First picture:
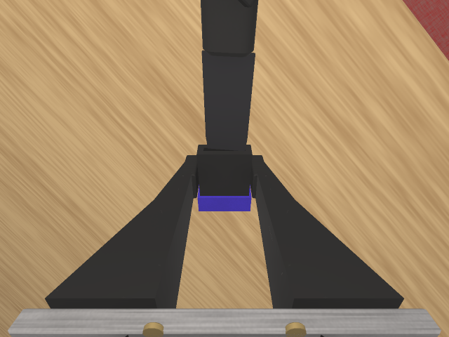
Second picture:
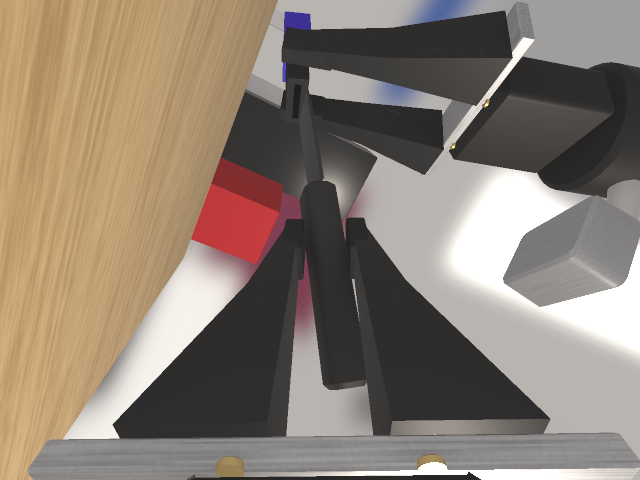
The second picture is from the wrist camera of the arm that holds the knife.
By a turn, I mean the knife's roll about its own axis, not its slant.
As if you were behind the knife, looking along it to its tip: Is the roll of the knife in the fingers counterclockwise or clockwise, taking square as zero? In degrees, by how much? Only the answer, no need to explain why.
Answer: clockwise, 15°
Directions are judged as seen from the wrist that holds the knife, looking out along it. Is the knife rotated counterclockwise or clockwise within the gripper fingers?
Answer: clockwise
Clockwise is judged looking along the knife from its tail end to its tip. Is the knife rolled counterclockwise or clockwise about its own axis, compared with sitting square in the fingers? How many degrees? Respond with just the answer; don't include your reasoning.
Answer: clockwise, 15°
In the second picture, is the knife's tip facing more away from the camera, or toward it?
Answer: away
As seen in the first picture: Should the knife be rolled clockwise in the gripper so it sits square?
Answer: no
